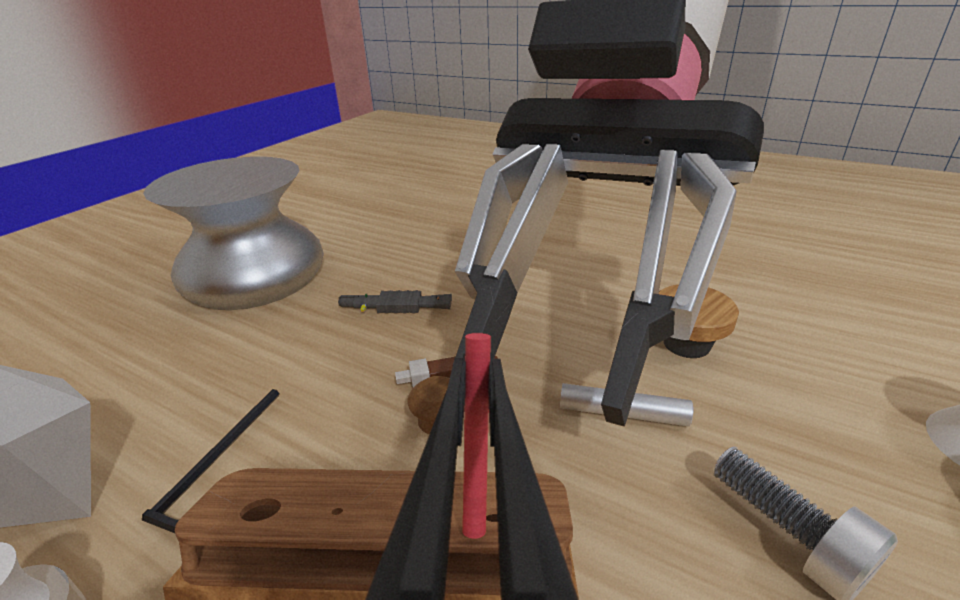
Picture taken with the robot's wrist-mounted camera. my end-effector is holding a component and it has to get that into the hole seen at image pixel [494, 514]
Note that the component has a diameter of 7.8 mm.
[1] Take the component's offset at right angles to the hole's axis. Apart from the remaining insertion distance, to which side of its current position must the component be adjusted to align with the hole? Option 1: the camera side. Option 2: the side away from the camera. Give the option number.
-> 2
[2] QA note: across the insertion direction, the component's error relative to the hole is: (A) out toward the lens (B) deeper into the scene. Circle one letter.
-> A
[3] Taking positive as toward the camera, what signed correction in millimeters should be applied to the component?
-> -12.9 mm
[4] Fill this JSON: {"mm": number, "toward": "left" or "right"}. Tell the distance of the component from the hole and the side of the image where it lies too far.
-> {"mm": 7.1, "toward": "left"}
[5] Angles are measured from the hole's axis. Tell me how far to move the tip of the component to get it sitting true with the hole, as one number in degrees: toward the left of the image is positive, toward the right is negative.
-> -2°
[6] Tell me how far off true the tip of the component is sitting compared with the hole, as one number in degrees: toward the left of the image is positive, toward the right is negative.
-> 2°
